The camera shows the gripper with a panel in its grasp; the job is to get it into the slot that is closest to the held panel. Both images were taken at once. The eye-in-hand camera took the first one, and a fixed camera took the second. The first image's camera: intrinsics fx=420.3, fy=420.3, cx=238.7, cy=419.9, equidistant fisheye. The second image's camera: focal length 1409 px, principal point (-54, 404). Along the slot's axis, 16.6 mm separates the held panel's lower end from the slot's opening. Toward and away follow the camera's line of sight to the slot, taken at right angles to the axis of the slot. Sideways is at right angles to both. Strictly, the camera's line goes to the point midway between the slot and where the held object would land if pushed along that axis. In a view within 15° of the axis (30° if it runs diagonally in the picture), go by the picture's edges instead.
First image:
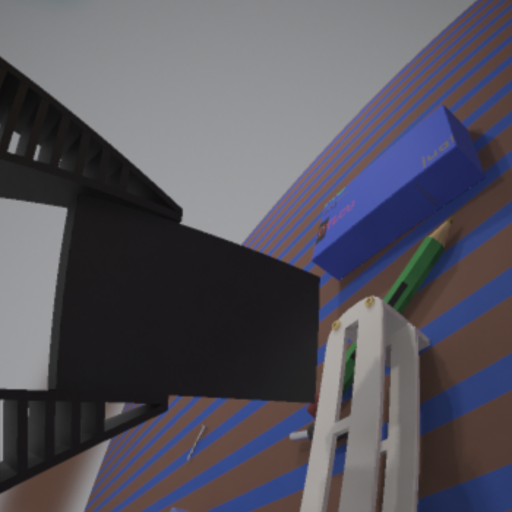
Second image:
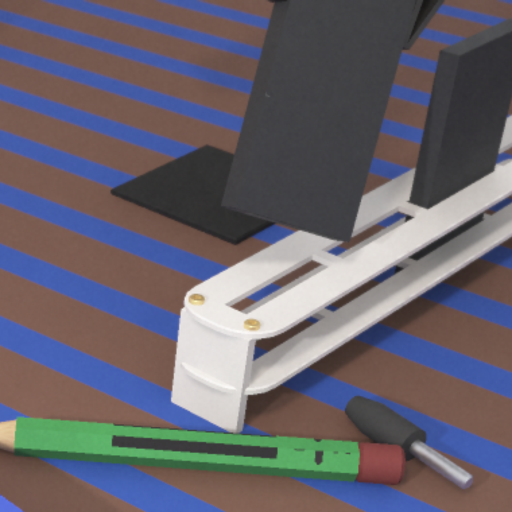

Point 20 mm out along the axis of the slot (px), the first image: (299, 335)
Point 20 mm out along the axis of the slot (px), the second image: (291, 214)
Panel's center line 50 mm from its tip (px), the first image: (170, 308)
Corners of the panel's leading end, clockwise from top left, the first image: (305, 279), (320, 277), (315, 403), (299, 402)
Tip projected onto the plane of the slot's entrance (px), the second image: (277, 281)
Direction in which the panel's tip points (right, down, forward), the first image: [0.73, 0.01, 0.68]
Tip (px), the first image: (310, 339)
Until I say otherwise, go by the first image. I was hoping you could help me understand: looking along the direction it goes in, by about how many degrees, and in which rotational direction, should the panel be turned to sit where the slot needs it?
21° counterclockwise
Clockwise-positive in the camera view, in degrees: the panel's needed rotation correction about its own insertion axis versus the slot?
-21°
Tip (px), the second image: (286, 224)
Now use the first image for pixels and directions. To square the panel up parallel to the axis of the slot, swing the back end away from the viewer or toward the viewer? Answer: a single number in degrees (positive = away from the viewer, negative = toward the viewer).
+29
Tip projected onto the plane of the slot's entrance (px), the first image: (350, 365)
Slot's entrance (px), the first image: (347, 367)
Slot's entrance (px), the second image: (281, 283)
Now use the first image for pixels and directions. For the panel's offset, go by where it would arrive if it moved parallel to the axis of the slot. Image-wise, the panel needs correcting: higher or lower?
Lower
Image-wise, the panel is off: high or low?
High
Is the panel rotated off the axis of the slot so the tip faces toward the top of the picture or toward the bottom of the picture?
Up
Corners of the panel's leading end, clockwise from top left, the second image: (220, 206), (235, 208), (349, 242), (334, 240)
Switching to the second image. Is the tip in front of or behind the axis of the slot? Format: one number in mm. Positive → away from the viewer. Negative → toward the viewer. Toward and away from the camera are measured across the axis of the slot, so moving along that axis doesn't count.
+0.6
